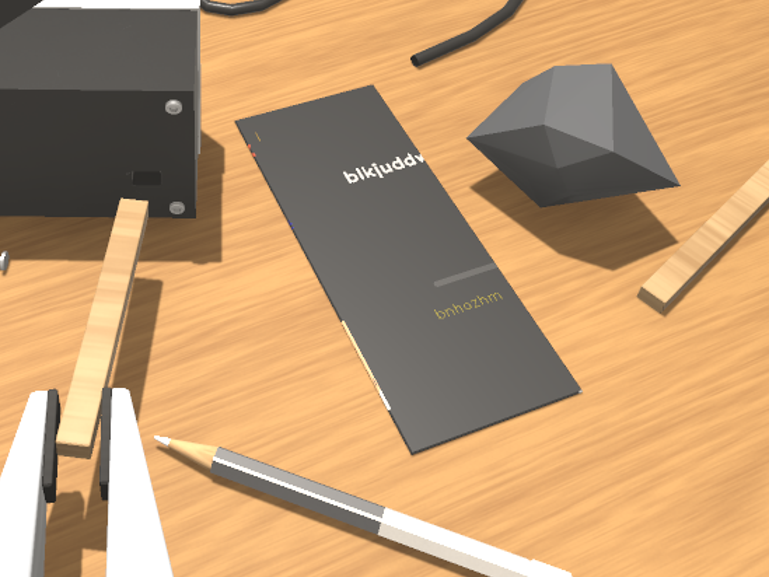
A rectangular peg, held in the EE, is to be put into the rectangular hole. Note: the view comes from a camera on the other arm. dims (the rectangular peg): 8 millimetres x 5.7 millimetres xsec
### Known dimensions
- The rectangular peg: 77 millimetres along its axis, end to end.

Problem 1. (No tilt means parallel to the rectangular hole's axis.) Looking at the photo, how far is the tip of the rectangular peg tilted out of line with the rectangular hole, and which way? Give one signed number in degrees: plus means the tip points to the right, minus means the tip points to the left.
7°
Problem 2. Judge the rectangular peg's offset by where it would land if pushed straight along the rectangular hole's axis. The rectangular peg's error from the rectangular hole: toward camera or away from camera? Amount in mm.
Toward camera, 1.8 mm.
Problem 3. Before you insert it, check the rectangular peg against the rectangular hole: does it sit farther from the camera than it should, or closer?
Closer
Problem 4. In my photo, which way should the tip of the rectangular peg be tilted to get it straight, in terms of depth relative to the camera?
Toward the camera
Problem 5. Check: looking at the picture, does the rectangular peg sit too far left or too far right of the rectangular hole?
Too far left
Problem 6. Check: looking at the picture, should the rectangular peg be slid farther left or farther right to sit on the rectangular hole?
Farther right
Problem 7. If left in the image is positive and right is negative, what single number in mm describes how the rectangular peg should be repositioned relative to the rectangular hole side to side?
-2.7 mm
